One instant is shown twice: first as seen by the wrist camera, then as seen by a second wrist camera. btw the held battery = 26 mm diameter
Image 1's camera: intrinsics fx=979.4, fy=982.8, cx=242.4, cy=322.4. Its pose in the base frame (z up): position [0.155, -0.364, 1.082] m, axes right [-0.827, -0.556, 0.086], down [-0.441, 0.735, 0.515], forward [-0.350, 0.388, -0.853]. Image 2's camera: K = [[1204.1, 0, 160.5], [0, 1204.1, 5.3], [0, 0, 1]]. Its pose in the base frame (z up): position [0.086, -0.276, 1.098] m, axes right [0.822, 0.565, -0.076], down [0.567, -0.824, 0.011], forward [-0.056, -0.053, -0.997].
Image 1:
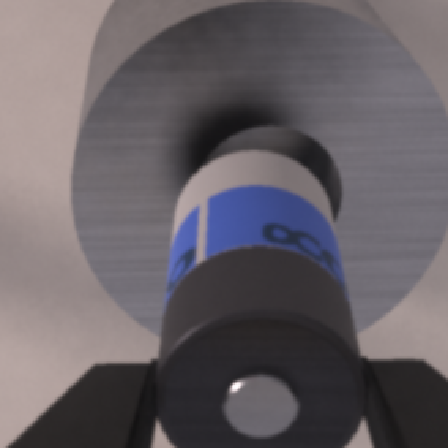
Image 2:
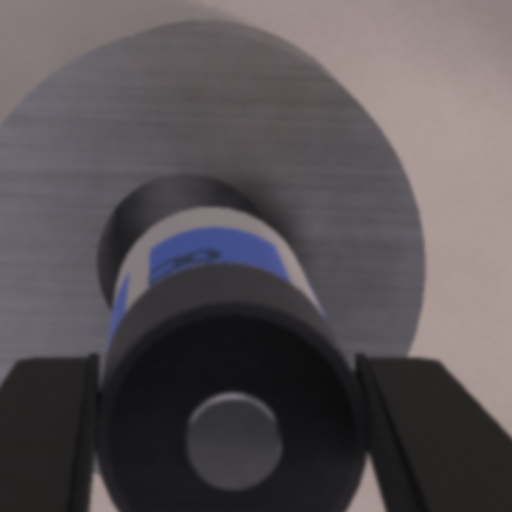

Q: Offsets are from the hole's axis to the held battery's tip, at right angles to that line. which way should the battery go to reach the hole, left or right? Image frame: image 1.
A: right
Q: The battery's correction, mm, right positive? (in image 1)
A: 3.5 mm
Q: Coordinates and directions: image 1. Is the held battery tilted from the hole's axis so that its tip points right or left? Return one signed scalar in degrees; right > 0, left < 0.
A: 4.3
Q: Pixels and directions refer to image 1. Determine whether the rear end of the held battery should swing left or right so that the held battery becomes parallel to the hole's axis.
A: Right
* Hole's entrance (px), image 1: x=268, y=198
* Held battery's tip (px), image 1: x=253, y=224
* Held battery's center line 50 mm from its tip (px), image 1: x=260, y=402
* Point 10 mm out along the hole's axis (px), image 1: x=274, y=222
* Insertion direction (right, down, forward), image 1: [-0.09, -0.52, 0.85]
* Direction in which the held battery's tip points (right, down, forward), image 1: [-0.01, -0.52, 0.86]
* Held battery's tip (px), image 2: x=210, y=302
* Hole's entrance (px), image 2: x=186, y=263
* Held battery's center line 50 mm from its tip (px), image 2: x=232, y=438
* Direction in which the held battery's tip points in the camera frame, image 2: [0.00, -0.01, 1.00]
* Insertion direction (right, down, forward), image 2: [0.08, -0.01, 1.00]
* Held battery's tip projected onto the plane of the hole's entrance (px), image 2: x=213, y=277
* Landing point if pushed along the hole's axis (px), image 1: x=245, y=189
